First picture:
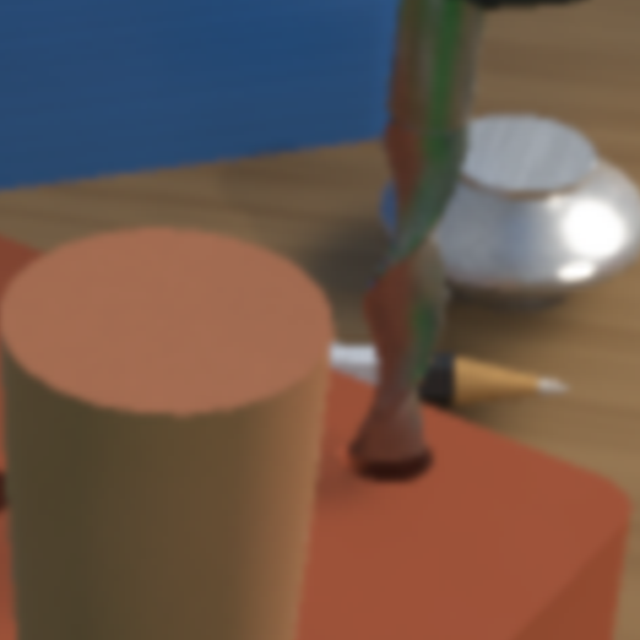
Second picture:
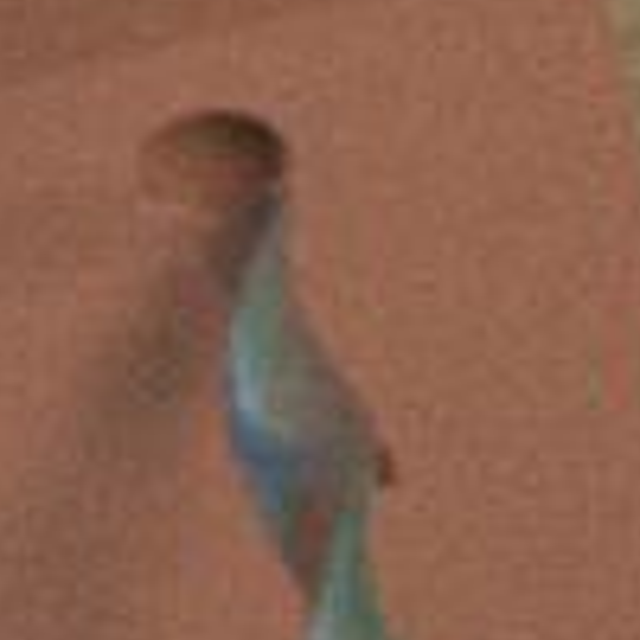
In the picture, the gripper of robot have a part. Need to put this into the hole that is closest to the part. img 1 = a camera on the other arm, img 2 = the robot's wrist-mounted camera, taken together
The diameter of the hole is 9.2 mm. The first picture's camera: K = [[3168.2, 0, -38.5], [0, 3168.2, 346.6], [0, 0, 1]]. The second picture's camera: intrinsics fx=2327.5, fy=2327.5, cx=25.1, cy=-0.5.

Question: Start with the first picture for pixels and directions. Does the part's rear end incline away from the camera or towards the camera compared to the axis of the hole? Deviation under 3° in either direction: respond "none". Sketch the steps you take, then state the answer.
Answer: If it were straight, the part would be seen about 54° from end-on
It's seen about 48° from end-on
Its rear end leans 54 - 48 = 6° towards the camera, so its leading end points away from the camera
Final answer: towards
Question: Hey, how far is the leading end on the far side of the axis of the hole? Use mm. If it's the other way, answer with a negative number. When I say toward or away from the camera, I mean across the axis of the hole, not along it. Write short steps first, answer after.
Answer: The first picture: leading end at (385, 448), hole at (386, 455)
The second picture: leading end at (250, 232), hole at (212, 167)
Let g be the gap along the axis, d the offset away from the first picture's camera, and s the offset to the right in the first picture
s ≈ -0.2 mm
In the first picture it looks 0.7 mm out along the axis: 0.81 g + 0.59 d = 0.7
In the second picture it looks 4.3 mm out along the axis: 0.71 g - 0.56 d - 0.43 s = 4.3
Solving: g = 3.3 mm, d = -3.3 mm
Final answer: -3.3
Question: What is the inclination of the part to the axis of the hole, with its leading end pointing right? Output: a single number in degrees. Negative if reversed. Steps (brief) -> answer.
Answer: Leading end at (385, 448)
50 mm back along its center line: (435, 62)
If it were straight, that would be at (420, 33)
The difference has a component of 16.9 px right
At about 10.43 px/mm, that's 16.9 / 10.43 = 1.6 mm
Its rear end leans asin(1.6 / 50) = 2° that way, so its leading end points left
Final answer: -2
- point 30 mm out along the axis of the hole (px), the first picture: (407, 219)
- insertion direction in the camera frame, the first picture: [0.01, 0.83, 0.56]
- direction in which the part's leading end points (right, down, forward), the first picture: [-0.01, 0.76, 0.65]
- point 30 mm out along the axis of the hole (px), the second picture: (262, 564)
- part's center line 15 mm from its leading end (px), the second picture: (300, 426)
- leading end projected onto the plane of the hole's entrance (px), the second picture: (245, 194)
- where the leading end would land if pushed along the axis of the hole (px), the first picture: (383, 473)
